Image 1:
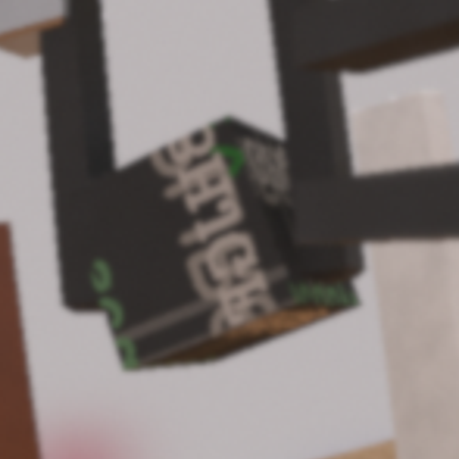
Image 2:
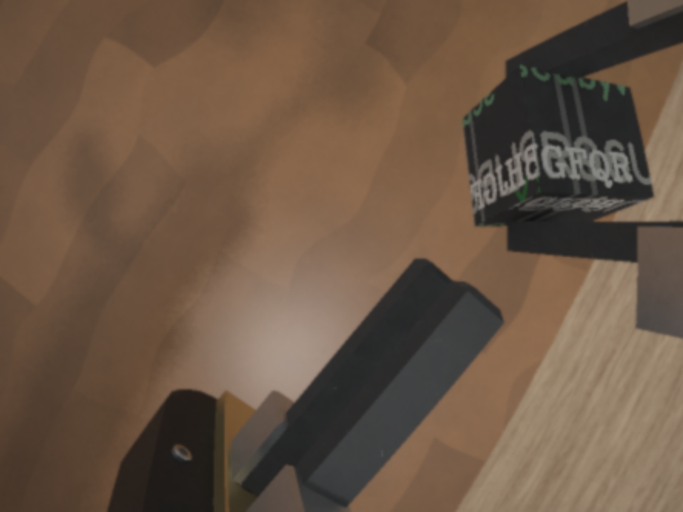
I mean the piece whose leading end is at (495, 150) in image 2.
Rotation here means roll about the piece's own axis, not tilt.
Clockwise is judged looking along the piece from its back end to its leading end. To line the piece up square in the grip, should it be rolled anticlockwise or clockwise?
anticlockwise
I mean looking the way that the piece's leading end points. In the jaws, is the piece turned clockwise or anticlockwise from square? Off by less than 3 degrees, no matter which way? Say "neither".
clockwise
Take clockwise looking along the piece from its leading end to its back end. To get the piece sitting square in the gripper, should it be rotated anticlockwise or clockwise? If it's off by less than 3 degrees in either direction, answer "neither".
clockwise
